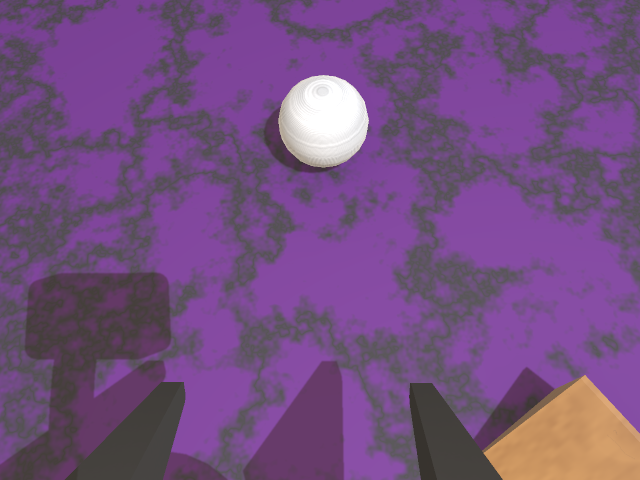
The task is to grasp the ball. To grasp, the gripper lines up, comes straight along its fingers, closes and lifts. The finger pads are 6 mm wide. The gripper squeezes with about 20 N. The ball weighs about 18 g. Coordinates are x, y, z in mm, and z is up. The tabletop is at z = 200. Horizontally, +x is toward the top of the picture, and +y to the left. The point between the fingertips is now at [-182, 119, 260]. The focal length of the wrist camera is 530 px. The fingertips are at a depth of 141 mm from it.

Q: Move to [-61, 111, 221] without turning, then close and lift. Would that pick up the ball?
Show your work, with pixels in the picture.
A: Open fingertips: [257, 116] and [396, 114]
Their height above the table: 21 mm
Way in: clear.
The fingers overlap it by 19 mm from their tips.
Width at the pads: 38 mm
Once gripped, the pads press on it head-on.
Weight: about 18 g
Center of mass: [323, 122]
The pads can hold that.
Answer: Yes.
